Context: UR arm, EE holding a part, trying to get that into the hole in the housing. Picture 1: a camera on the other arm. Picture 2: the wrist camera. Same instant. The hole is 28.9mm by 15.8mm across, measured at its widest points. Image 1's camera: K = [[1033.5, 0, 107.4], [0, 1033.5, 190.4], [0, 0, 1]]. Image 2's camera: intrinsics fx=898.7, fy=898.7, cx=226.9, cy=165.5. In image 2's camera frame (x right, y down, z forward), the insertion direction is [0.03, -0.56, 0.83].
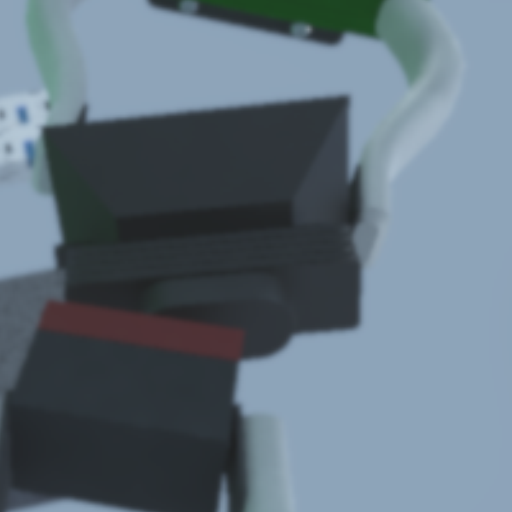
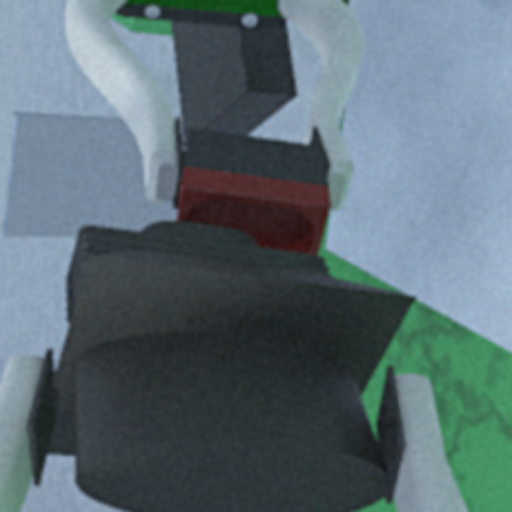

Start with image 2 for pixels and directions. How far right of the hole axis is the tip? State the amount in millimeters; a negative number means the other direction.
-12
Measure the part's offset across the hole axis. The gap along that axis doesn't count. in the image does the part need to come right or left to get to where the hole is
right
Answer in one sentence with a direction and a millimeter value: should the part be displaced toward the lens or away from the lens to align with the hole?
It should be displaced 1 mm away from the lens.
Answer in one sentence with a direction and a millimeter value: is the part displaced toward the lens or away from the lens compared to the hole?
It is displaced 1 mm toward the lens.
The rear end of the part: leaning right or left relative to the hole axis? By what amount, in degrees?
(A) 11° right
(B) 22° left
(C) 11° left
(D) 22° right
A
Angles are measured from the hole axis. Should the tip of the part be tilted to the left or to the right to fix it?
The tip should be tilted to the right.
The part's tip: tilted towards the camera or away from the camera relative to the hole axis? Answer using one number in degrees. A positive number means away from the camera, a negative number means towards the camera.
-1
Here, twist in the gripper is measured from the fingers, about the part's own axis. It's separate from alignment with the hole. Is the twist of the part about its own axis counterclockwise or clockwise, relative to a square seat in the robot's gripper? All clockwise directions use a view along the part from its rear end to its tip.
Clockwise
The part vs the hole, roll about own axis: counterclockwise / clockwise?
Clockwise
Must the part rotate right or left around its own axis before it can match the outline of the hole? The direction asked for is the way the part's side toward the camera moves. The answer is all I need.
Left
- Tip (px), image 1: [216, 333]
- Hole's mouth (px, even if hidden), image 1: [141, 356]
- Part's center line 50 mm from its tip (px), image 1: [197, 170]
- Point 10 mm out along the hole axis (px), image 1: [151, 316]
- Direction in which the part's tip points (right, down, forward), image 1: [-0.01, 0.58, -0.82]
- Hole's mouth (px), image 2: [249, 231]
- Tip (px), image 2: [194, 250]
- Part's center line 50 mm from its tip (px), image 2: [233, 447]
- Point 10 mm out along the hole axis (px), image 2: [249, 261]
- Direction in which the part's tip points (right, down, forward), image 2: [-0.16, -0.57, 0.80]
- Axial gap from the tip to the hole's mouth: 9 mm
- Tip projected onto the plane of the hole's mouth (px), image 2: [196, 225]
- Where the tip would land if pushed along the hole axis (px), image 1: [210, 368]
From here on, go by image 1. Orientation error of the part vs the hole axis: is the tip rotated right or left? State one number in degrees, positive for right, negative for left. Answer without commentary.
11
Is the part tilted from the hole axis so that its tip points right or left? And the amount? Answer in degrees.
Right, 11°
